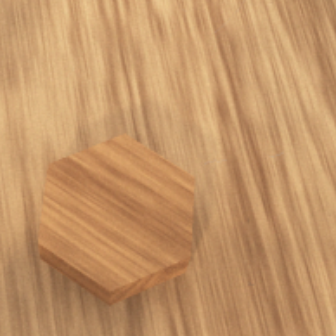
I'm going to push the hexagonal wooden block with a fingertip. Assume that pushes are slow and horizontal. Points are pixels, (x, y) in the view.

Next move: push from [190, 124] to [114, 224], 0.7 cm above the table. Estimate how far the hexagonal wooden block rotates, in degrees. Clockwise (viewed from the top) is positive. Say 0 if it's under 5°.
0
